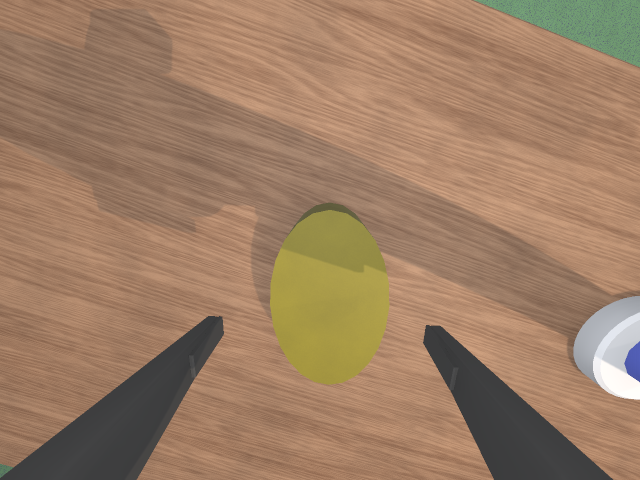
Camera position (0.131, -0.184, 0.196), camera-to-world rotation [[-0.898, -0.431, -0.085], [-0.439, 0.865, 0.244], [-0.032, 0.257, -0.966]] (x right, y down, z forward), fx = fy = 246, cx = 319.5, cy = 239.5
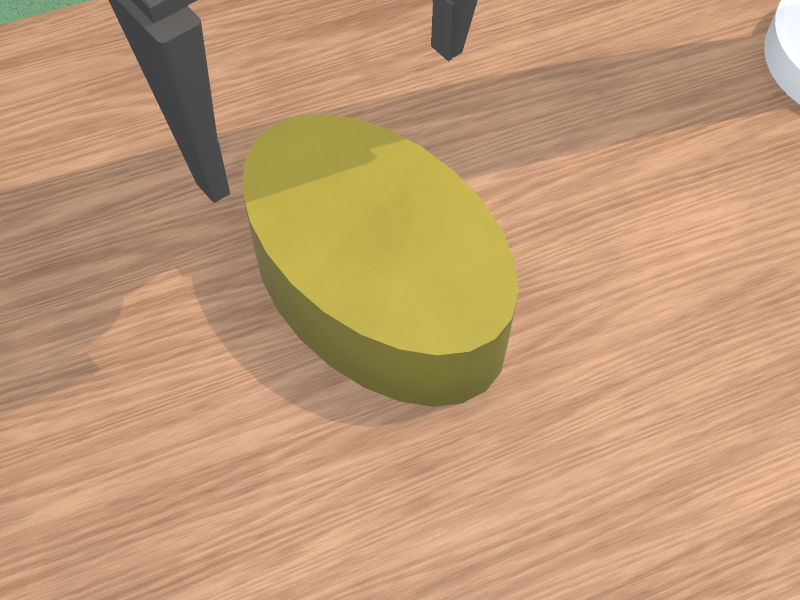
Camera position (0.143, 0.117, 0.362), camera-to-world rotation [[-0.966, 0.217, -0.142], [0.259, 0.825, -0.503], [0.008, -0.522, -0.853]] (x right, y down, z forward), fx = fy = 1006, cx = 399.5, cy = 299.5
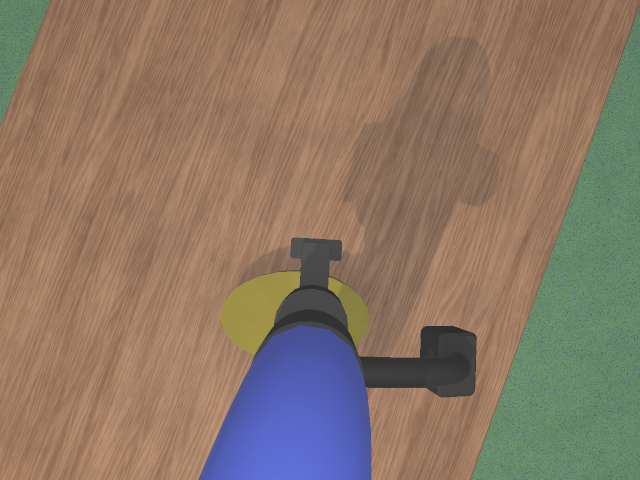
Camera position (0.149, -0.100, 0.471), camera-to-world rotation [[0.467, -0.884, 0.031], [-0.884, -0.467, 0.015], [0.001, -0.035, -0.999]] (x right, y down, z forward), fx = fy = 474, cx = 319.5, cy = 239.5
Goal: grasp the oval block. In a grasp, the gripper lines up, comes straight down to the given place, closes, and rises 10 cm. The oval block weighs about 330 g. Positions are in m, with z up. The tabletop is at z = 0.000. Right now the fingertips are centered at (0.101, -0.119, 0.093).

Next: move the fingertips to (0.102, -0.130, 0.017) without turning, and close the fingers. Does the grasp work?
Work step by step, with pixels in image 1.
Open fingertips: (267, 255) and (392, 259)
Their height above the table: 0.017 m
Way in: clear.
The fingers overlap it by 0.026 m from their tips.
Width at the pads: 0.076 m
Once gripped, the pads press on it about 15° from head-on.
Weight: about 330 g
Center of mass: (329, 291), 0.027 m horizontally from the middle of where it's gripped
The pads can hold that.
Answer: Yes.

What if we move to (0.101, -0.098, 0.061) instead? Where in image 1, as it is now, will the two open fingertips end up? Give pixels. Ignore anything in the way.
(233, 321) and (386, 327)

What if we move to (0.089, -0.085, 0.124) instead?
(191, 446) and (432, 460)

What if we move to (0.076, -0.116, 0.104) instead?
(264, 366) and (478, 376)

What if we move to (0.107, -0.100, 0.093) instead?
(199, 350) and (392, 359)
